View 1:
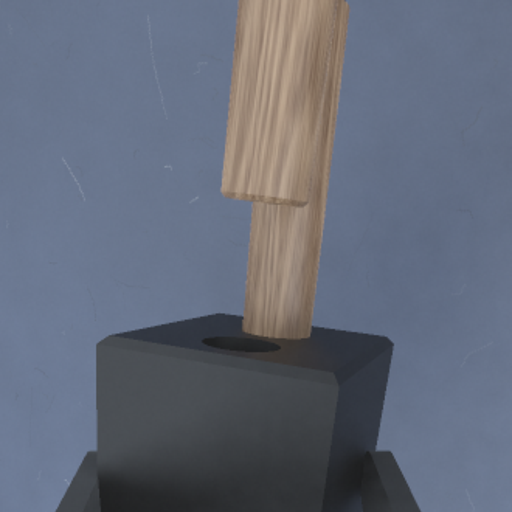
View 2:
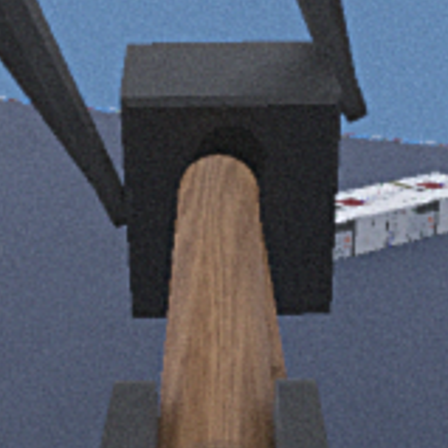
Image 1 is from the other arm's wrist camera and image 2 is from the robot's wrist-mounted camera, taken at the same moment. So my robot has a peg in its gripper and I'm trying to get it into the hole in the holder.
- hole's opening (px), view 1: (241, 344)
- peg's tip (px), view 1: (264, 202)
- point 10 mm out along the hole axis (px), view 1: (245, 290)
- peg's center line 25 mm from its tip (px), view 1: (284, 30)
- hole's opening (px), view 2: (230, 160)
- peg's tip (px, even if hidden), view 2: (218, 191)
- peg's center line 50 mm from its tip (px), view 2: (217, 310)
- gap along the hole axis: 25 mm
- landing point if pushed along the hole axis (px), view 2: (214, 147)
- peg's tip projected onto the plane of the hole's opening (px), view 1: (251, 348)
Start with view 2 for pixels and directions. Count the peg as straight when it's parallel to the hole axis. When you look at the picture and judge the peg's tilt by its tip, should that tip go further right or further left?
The tip should go further left.
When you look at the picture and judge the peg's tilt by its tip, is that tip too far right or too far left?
The tip is too far right.
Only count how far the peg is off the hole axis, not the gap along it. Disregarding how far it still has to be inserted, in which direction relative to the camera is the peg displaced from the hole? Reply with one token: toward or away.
toward
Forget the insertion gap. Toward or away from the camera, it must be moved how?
Away from the camera
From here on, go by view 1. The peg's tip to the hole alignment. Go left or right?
left
